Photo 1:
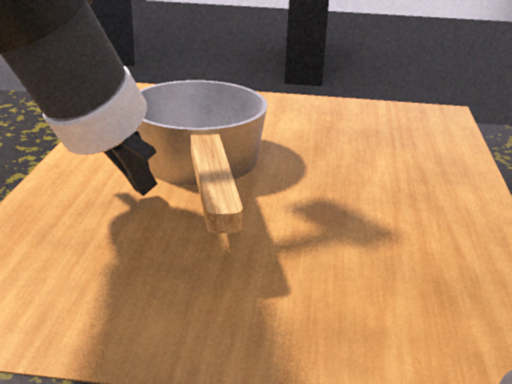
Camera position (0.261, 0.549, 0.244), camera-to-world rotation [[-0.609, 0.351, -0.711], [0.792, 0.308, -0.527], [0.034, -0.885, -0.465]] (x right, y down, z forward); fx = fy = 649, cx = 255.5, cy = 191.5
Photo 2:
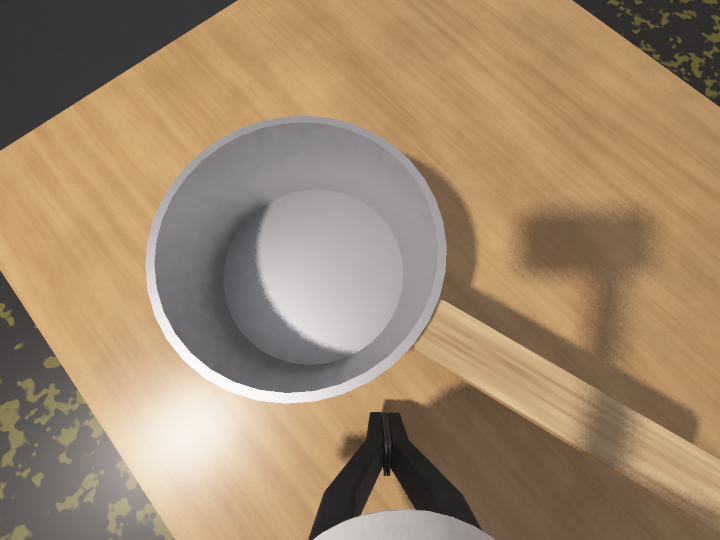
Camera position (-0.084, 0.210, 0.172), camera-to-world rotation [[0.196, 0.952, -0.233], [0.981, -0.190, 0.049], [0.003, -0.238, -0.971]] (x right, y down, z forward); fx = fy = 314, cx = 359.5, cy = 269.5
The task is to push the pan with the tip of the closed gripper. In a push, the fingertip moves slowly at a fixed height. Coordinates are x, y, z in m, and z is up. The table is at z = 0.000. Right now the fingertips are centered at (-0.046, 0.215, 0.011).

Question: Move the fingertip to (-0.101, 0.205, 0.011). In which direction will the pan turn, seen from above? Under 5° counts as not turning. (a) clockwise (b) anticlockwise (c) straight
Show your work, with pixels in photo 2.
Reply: The push goes from (384, 426) to (342, 315).
In photo 2, it goes mostly up.
The center of mass is at (326, 273). Projected to the push's height, it's at (328, 277).
The push's line passes through the center of mass.
Pushing up, through the center of mass, slides it with almost no turn.
Answer: c
